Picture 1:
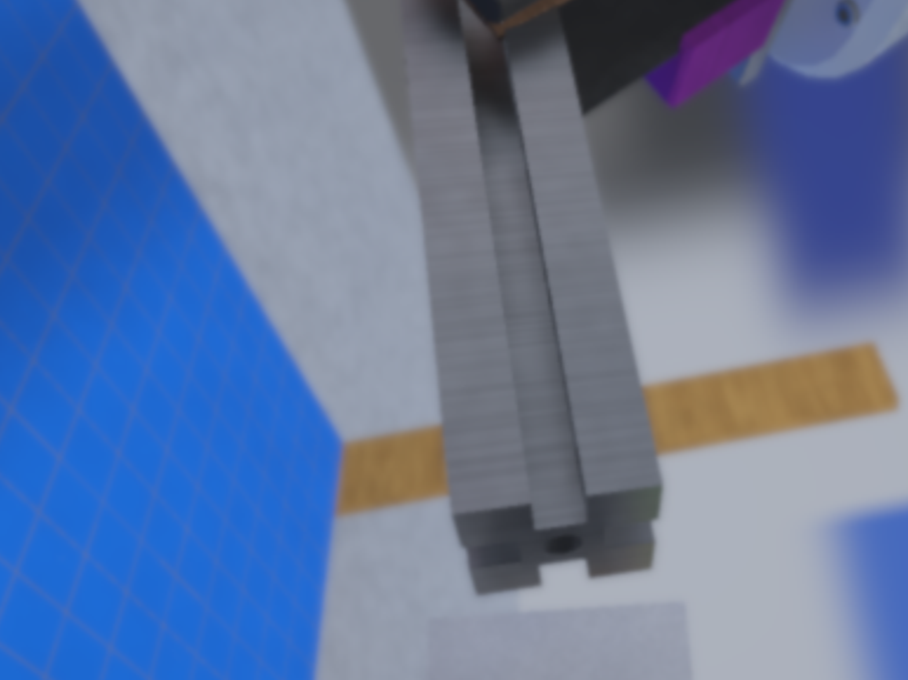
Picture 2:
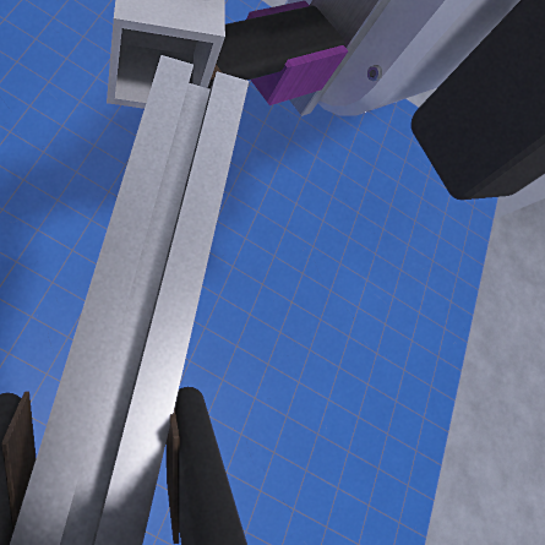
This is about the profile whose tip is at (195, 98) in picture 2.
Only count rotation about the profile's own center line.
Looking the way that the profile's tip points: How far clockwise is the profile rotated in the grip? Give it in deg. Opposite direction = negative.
6
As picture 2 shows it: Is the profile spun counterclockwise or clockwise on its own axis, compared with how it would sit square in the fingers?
Clockwise
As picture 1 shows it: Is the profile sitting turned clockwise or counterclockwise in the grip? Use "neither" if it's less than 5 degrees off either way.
Counterclockwise
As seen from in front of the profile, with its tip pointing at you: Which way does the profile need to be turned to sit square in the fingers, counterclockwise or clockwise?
Clockwise
